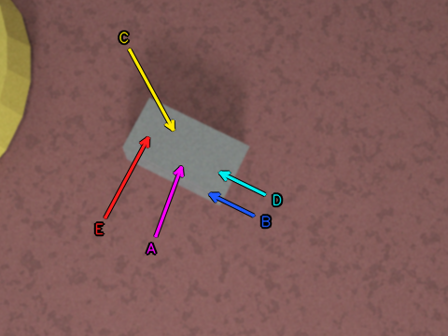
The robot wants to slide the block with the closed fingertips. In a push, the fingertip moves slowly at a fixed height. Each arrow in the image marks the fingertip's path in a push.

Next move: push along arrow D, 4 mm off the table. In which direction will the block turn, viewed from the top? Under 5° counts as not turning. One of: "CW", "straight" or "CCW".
straight
